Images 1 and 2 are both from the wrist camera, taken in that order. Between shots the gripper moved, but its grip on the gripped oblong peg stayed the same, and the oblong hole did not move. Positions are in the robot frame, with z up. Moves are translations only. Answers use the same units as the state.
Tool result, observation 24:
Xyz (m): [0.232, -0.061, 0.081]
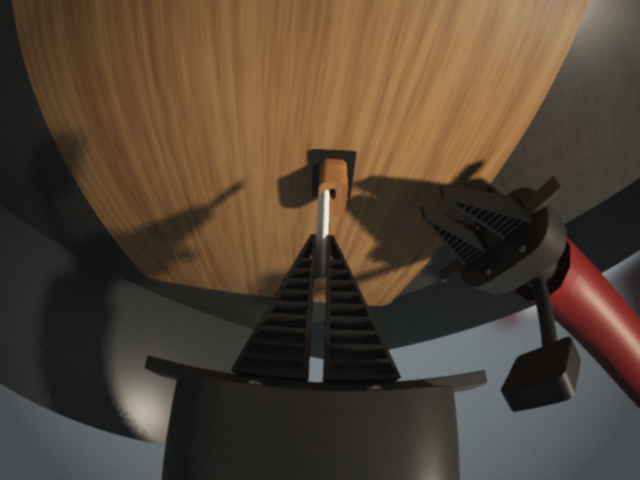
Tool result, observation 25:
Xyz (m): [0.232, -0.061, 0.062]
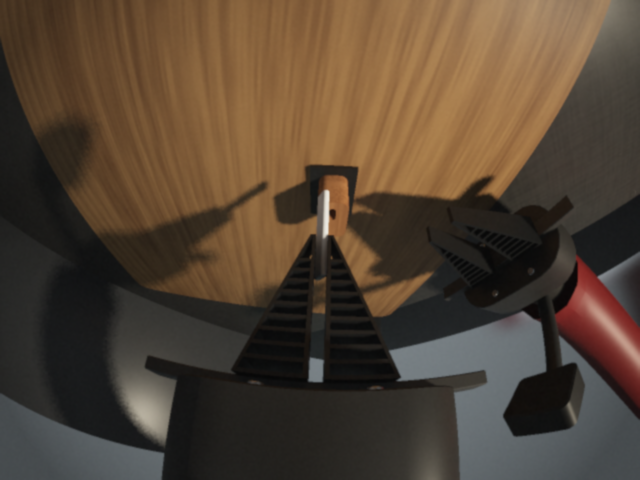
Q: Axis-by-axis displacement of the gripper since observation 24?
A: [0.000, 0.000, -0.019]
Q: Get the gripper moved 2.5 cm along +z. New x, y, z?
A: [0.232, -0.061, 0.087]
